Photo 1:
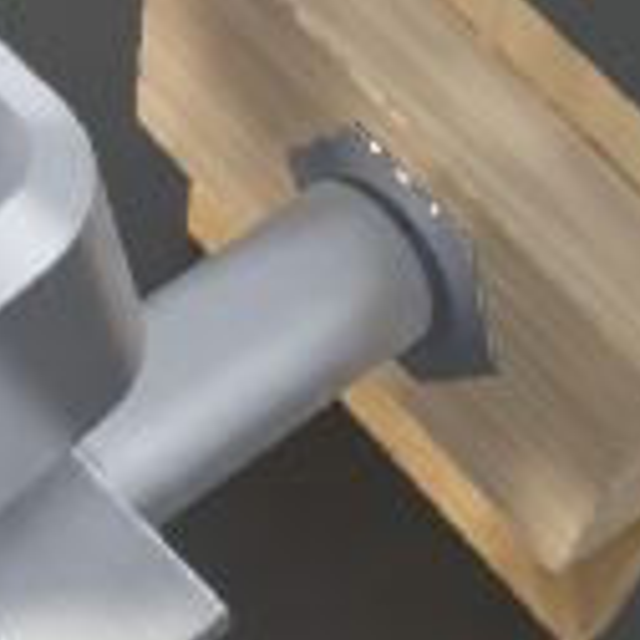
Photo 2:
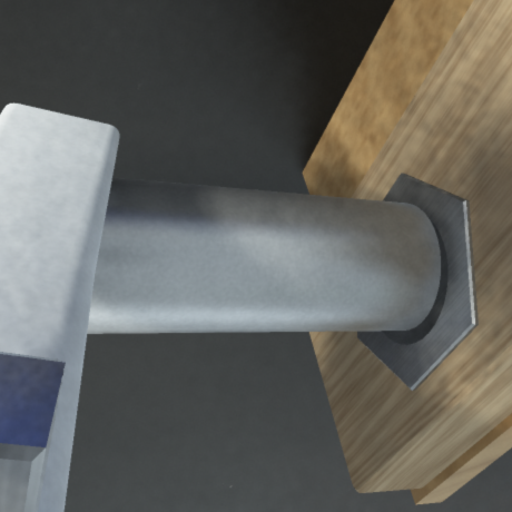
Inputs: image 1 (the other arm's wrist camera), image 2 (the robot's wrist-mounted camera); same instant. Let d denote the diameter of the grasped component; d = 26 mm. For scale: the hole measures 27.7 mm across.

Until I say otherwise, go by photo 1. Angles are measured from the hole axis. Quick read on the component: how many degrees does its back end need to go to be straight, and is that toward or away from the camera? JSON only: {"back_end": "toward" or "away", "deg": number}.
{"back_end": "away", "deg": 2.2}
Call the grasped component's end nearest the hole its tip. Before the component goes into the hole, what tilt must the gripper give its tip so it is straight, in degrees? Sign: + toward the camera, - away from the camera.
+2.2°
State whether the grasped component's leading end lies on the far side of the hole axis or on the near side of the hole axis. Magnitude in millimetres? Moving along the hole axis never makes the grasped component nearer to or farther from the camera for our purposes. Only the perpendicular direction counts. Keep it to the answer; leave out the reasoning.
far side, 2 mm
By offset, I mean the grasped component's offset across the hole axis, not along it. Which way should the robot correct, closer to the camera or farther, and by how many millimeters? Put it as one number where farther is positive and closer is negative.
-2 mm
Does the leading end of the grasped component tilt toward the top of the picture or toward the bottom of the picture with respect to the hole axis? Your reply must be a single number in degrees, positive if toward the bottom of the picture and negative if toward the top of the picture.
-1.5
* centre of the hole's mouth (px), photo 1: (387, 262)
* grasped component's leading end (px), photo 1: (365, 261)
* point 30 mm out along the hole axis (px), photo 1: (218, 374)
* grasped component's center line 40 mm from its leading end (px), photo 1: (147, 415)
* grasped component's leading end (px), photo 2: (401, 266)
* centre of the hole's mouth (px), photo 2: (404, 276)
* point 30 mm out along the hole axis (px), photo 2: (273, 265)
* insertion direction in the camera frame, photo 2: [0.90, 0.11, 0.42]
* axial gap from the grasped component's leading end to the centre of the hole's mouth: 2 mm
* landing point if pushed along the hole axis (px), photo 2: (408, 266)
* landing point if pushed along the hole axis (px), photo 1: (375, 254)
